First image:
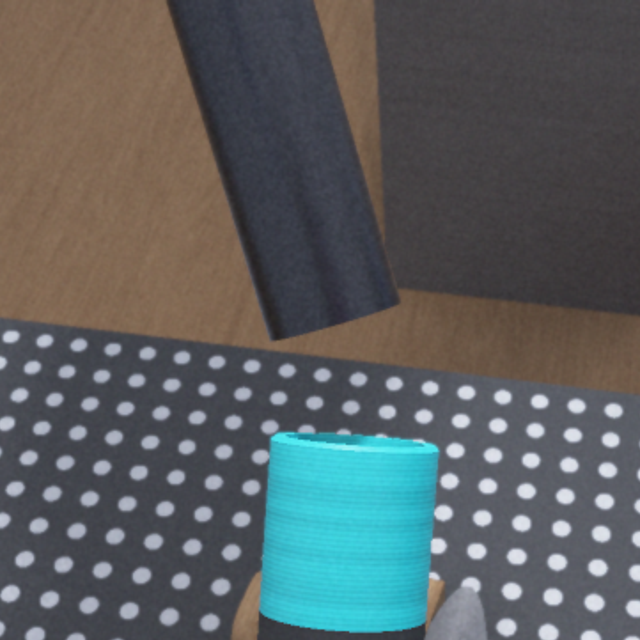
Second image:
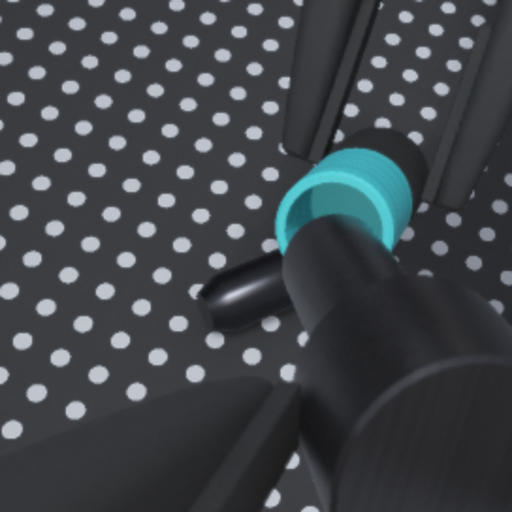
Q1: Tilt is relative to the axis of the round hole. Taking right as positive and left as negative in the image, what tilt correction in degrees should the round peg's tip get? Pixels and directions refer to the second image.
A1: 21.1°
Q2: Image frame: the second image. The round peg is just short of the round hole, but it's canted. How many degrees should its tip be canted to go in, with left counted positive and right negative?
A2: -21.1°
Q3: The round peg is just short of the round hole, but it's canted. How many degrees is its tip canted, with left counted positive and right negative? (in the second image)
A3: +21.1°
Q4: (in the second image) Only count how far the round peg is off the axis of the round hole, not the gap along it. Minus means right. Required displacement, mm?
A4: 2.4 mm
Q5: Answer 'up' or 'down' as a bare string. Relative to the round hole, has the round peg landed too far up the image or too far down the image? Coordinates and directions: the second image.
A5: down
